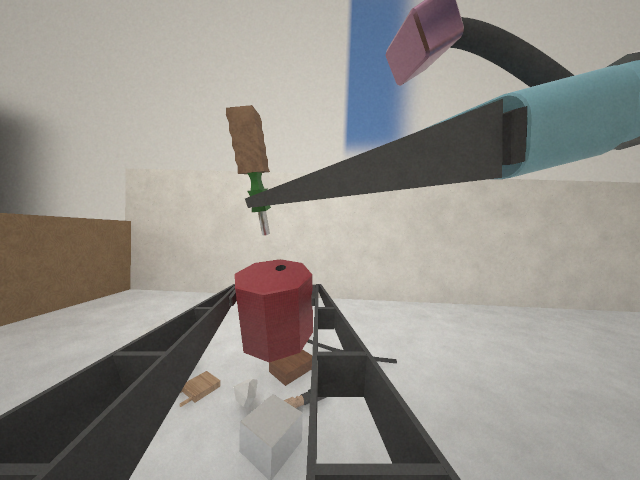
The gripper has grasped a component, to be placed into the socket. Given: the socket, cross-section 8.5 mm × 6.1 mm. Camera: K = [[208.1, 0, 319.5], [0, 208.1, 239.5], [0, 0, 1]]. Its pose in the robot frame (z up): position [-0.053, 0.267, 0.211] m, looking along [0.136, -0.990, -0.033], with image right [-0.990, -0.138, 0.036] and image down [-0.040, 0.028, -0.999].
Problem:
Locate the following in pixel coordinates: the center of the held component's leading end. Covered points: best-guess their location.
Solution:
(266, 234)

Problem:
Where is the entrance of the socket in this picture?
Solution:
(280, 267)

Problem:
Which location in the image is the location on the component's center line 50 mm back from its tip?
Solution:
(251, 152)

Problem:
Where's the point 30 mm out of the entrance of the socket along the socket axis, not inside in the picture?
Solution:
(277, 217)

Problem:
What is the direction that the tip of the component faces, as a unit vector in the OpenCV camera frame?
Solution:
[0.10, 0.95, 0.28]

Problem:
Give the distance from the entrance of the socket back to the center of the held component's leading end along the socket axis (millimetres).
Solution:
15 mm

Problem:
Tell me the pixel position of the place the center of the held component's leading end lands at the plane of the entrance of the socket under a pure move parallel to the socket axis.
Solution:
(267, 255)

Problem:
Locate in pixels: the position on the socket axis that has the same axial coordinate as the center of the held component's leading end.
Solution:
(279, 243)

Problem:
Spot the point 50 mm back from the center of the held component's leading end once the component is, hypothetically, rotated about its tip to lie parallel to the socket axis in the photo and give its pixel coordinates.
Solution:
(259, 151)

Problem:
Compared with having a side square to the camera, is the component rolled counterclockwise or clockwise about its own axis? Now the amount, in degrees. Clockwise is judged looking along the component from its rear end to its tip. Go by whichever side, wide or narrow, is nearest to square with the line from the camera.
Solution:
Hard to tell from this view: somewhere between 33.0° clockwise and 7.0° counterclockwise. I'd look again from closer, or from another side.

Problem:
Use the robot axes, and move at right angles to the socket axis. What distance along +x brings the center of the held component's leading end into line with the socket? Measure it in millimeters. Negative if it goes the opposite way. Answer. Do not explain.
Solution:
-15

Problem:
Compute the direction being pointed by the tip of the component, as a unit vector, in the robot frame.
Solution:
[-0.10, -0.27, -0.96]

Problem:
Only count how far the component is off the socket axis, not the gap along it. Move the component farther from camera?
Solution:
No

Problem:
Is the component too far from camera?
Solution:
Yes

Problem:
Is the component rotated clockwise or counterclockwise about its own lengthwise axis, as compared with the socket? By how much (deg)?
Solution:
Unclear from this view: somewhere between 30.0° clockwise and 10.0° counterclockwise. A closer look or another angle would help.

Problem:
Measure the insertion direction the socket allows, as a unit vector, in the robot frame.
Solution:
[0.00, -0.25, -0.97]

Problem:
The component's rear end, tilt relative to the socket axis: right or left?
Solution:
Left

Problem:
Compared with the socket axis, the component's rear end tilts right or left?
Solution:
Left

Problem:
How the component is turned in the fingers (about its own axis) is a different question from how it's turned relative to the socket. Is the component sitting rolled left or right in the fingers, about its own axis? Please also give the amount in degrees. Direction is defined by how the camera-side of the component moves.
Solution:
Can't tell exactly from this view: probably between 34.0° left and 6.0° right. I'd look again from closer, or from another side.

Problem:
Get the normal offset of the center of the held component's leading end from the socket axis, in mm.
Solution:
23 mm
